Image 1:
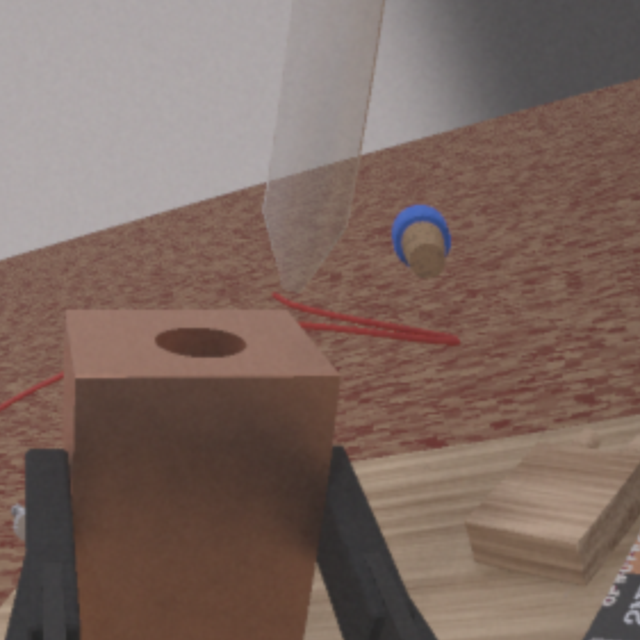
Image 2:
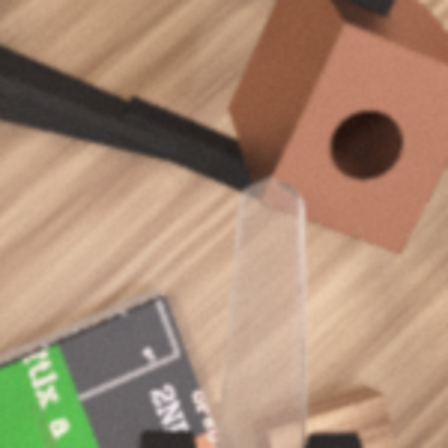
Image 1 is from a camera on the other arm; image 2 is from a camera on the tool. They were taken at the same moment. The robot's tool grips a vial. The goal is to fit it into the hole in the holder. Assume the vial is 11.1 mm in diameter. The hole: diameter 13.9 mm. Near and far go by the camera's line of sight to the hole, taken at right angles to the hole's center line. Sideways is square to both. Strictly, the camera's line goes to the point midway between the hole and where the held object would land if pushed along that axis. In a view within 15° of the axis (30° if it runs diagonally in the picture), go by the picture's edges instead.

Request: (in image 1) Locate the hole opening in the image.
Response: [200, 342]
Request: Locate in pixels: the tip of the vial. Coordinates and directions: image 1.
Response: [292, 287]
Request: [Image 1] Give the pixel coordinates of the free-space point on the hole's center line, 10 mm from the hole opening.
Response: [204, 277]
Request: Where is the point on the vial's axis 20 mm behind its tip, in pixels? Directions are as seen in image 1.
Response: [317, 141]
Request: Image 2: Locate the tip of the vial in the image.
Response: [271, 185]
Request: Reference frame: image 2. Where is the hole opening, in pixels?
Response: [366, 145]
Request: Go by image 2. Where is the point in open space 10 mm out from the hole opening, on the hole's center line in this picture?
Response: [378, 168]
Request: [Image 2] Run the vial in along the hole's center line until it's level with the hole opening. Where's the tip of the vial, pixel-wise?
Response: [259, 153]
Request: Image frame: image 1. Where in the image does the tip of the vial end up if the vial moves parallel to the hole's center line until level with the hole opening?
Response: [284, 385]
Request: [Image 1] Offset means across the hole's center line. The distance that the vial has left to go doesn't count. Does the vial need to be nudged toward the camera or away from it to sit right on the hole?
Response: Away from it
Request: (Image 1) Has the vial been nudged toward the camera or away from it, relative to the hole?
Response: Toward it
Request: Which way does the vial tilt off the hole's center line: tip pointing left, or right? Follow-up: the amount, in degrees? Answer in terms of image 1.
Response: 5 degrees left
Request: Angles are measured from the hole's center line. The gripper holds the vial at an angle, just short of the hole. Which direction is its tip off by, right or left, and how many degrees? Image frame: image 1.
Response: Left, 5 degrees
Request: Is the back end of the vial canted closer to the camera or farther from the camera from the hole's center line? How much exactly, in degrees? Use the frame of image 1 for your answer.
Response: 8 degrees closer
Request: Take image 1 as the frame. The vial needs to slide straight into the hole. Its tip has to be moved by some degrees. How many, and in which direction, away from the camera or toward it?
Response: 8 degrees, toward the camera.
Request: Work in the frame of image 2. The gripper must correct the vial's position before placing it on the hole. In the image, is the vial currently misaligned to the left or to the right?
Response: To the left
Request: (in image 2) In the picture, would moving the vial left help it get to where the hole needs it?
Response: No
